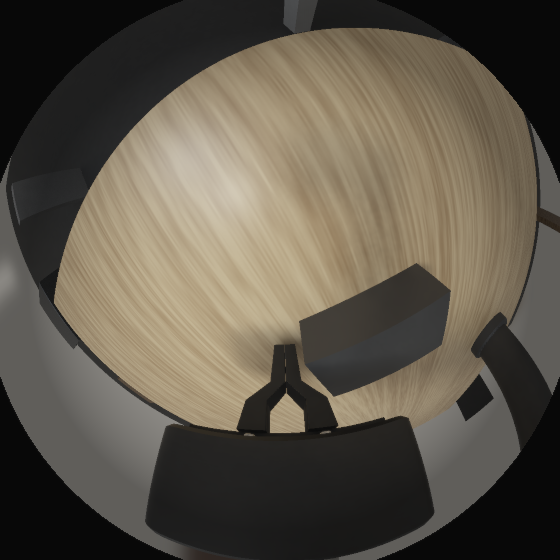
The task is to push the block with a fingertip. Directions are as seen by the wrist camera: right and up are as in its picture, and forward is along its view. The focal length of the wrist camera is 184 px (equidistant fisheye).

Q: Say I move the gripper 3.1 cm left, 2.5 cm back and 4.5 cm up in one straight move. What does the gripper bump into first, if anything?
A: Nothing

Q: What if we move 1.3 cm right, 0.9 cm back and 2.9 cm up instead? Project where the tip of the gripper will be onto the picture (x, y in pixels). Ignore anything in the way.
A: (305, 316)

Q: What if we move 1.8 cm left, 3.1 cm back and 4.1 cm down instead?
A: (257, 420)

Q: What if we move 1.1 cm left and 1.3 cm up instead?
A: (270, 335)

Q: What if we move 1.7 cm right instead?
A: (308, 351)

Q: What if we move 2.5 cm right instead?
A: (318, 350)

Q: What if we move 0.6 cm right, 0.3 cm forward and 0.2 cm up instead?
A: (293, 347)
